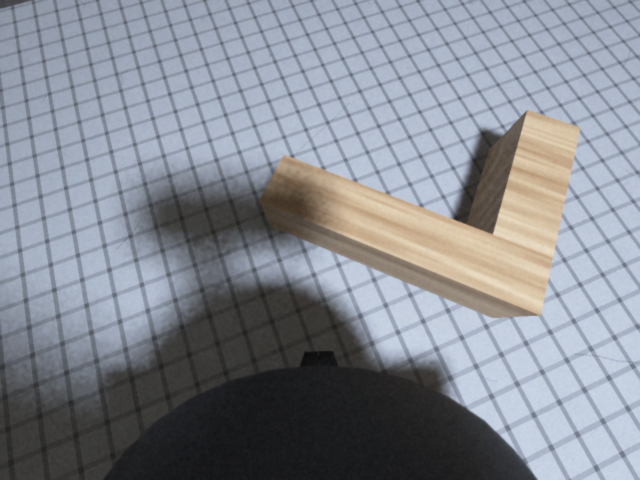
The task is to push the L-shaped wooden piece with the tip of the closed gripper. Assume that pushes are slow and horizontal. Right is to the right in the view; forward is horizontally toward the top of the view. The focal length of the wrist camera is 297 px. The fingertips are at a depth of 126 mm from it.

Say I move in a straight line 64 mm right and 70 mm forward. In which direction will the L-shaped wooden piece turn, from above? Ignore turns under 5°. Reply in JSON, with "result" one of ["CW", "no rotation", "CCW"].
{"result": "no rotation"}

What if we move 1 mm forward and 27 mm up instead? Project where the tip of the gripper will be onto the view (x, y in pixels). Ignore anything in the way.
[319, 369]

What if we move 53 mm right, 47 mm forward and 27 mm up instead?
[457, 239]

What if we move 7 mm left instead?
[302, 363]

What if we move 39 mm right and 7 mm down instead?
[406, 362]

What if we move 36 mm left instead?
[233, 363]

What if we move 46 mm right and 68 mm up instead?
[545, 402]

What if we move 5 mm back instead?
[318, 376]
